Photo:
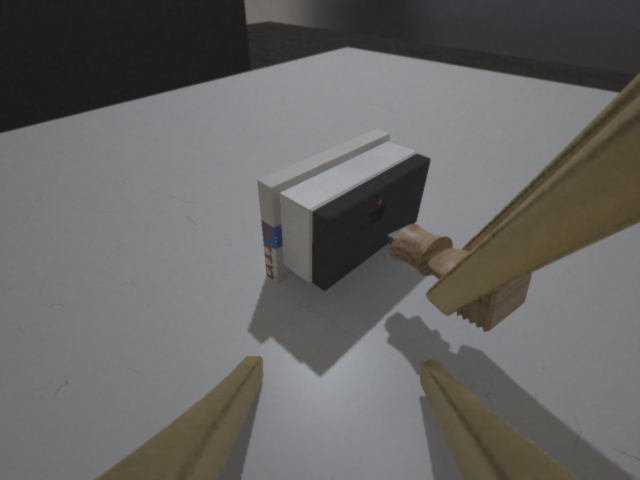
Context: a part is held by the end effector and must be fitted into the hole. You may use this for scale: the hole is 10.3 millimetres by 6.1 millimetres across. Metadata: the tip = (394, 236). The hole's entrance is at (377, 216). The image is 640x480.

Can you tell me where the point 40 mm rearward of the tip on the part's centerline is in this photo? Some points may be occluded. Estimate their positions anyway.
(501, 287)

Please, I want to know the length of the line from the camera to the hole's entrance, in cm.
13.2 cm

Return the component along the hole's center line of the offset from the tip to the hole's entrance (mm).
8.8 mm

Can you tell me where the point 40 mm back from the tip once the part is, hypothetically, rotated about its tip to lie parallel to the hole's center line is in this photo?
(506, 295)

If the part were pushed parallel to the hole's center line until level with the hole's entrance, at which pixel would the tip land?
(375, 226)

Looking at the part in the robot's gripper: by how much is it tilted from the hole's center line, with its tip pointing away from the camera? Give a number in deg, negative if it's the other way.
14

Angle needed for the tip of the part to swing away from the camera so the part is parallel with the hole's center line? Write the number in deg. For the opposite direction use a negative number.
-14

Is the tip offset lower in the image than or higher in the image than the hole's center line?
Lower

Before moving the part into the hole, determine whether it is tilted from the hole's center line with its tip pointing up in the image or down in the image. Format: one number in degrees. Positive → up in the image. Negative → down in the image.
-2

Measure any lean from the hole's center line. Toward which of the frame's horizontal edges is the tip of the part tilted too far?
Toward the bottom edge

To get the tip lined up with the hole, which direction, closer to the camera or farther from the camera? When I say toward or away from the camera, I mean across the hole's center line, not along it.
Closer

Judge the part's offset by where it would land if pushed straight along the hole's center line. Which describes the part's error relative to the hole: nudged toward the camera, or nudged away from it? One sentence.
It's nudged away from the camera.

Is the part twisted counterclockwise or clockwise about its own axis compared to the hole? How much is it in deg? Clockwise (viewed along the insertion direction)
Clockwise, 2°
